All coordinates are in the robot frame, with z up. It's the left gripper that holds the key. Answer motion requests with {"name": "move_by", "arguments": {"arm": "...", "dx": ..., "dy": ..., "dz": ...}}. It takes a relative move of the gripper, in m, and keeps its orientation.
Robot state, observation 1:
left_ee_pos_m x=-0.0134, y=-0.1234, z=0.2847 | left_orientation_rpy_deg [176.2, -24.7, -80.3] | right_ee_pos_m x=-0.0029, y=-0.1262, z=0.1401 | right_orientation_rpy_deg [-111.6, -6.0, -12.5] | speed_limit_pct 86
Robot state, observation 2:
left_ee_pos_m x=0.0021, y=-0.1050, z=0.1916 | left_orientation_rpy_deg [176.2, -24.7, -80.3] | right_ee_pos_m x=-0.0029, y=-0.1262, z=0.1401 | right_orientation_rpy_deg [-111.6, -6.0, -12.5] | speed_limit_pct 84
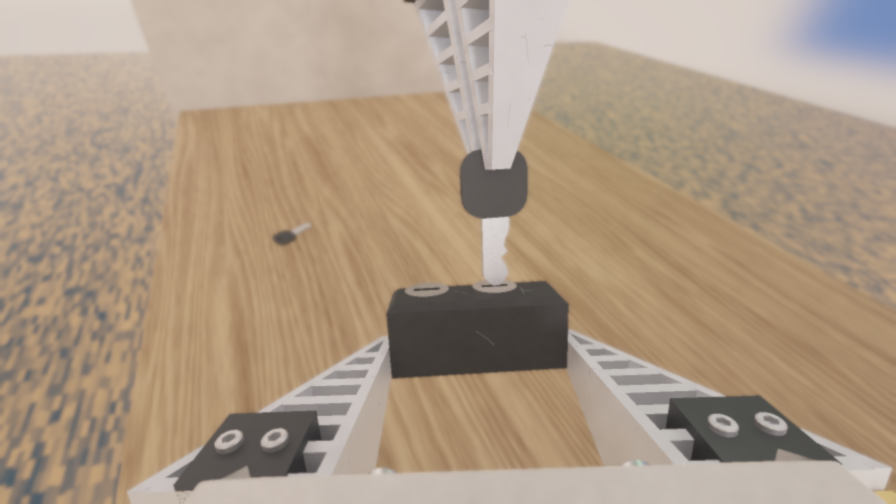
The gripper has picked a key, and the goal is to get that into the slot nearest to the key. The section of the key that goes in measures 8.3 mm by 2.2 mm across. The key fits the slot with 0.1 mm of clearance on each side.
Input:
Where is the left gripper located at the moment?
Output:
x=0.0021, y=-0.1050, z=0.1916

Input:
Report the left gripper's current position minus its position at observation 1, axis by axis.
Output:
x=0.0155, y=0.0184, z=-0.0931
